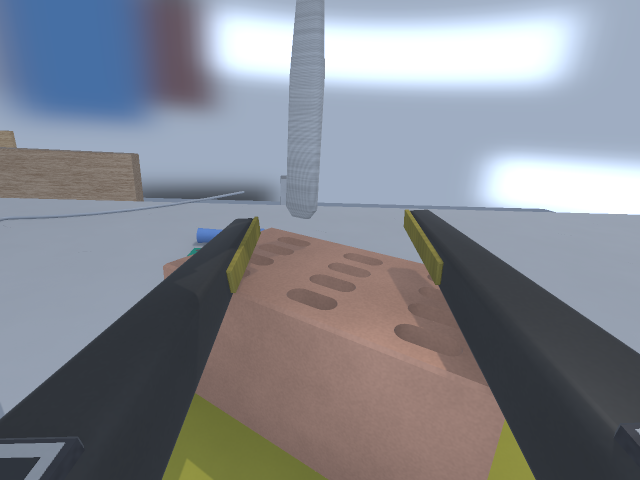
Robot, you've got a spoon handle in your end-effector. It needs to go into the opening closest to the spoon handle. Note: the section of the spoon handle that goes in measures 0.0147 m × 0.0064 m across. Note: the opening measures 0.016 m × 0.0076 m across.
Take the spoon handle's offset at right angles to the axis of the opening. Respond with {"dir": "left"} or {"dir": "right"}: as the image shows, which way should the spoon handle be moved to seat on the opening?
{"dir": "left"}

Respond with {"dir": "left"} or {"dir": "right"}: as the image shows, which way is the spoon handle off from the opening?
{"dir": "right"}
